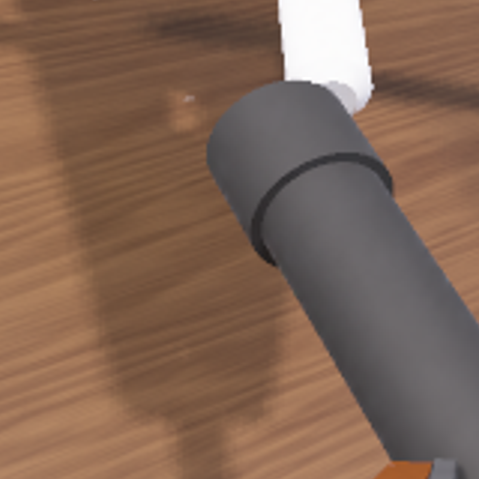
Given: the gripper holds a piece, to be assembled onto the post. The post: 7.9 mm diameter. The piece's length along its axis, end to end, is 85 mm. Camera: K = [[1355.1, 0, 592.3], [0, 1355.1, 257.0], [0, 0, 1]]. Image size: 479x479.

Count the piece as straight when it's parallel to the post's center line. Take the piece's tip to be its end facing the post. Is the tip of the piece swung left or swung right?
It's swung left.

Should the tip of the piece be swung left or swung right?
It should be swung right.

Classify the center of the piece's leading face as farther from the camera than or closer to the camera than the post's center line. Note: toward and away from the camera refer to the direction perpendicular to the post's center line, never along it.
Farther

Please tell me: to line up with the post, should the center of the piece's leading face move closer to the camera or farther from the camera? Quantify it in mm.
Closer, 1.5 mm
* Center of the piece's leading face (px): (276, 137)
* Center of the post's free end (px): (331, 100)
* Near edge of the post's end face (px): (329, 81)
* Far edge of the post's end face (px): (333, 119)
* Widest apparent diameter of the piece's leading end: 148 px
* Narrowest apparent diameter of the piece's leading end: 104 px
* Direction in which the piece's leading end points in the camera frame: [-0.51, -0.66, 0.55]
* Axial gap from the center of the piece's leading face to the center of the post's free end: 2.9 mm
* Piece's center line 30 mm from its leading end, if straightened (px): (300, 399)
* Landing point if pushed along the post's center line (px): (274, 116)
